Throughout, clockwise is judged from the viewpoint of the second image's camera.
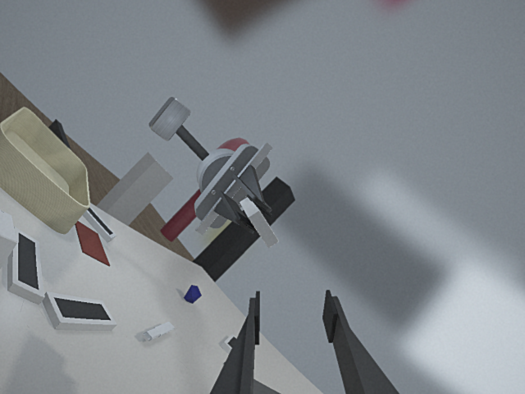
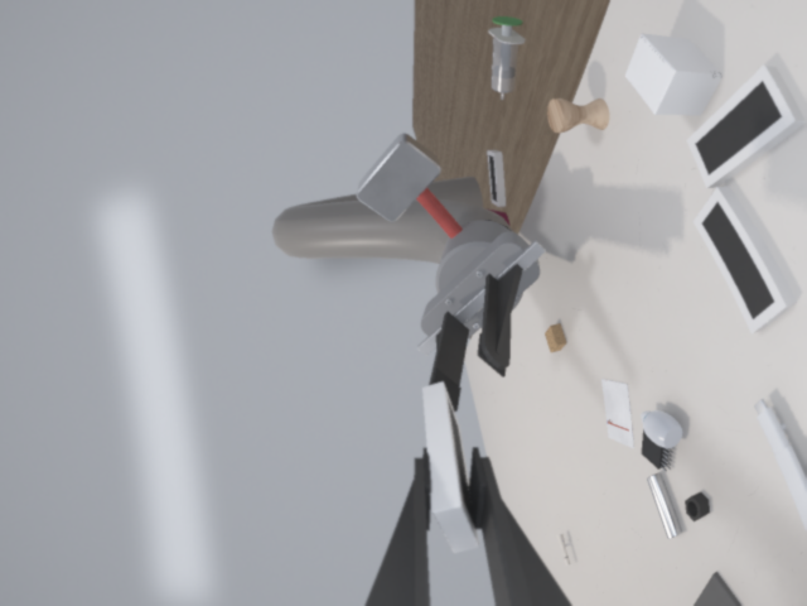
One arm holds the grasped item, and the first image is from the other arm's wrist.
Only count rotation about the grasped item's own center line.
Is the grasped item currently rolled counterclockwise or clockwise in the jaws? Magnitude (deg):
Counterclockwise, 18.9°
